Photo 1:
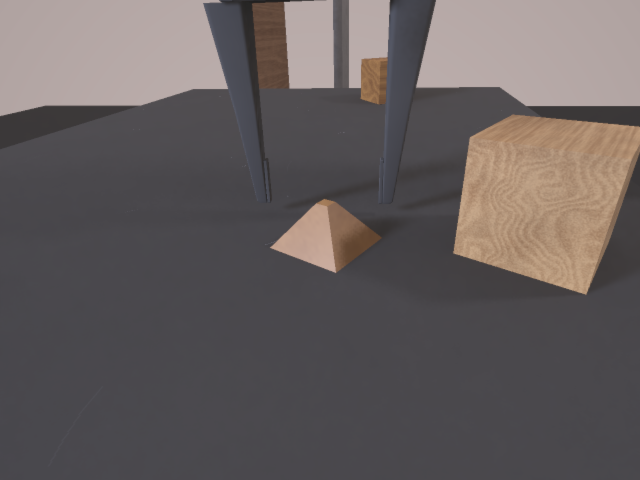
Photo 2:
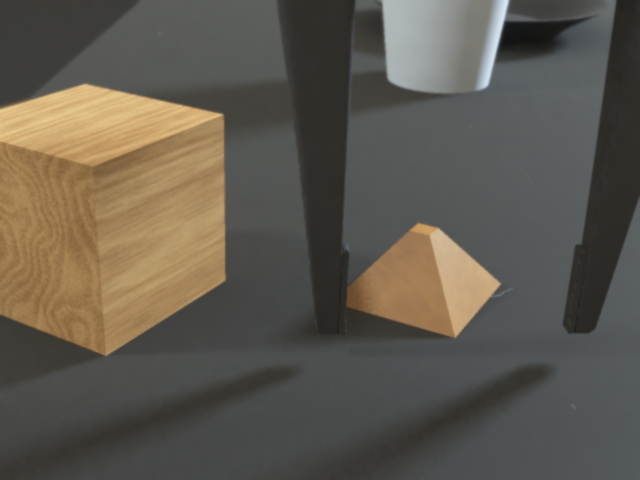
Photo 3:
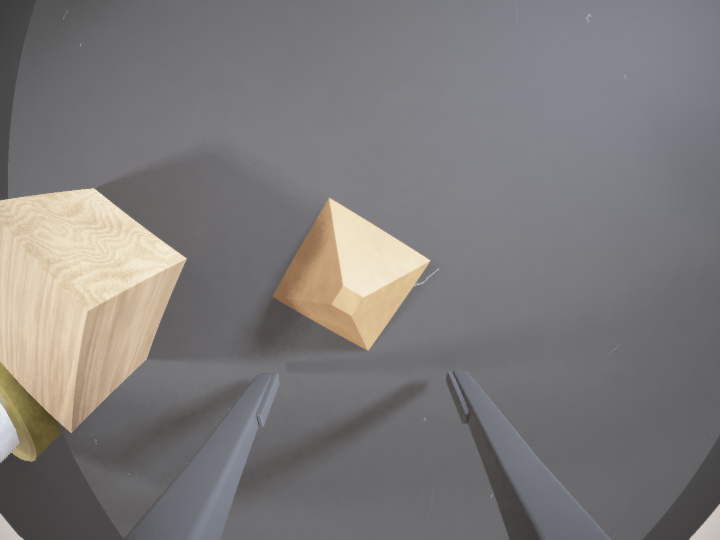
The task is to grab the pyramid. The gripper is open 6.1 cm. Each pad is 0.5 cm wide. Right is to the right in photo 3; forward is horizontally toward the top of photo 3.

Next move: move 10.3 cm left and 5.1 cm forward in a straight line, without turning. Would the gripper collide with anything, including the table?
Yes
